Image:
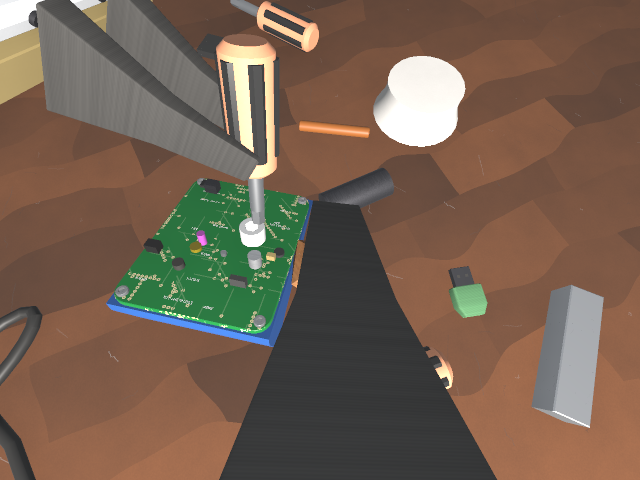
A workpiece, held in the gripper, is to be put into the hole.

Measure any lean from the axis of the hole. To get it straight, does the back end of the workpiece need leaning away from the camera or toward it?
Toward the camera

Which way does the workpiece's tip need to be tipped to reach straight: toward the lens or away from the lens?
Away from the lens, by 3°.

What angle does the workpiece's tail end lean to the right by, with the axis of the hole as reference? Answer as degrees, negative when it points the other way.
2

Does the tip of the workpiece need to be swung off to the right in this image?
Yes.

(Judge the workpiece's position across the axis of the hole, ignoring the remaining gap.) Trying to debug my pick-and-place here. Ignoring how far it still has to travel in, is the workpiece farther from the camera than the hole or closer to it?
Closer

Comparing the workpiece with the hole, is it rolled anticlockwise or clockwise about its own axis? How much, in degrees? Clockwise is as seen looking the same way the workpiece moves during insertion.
0°

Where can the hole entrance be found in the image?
[252, 226]

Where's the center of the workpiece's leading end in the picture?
[258, 221]

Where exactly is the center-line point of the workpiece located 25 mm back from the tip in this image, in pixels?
[255, 185]

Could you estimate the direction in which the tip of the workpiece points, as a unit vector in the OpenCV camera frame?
[-0.09, 0.70, 0.71]

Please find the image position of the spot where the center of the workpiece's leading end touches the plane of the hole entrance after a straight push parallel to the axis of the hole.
[259, 227]

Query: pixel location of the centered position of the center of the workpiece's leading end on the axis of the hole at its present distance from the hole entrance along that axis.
[251, 219]

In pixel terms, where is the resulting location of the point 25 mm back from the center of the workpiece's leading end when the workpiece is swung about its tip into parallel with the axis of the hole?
[254, 186]

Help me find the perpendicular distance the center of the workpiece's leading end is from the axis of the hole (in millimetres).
4.4
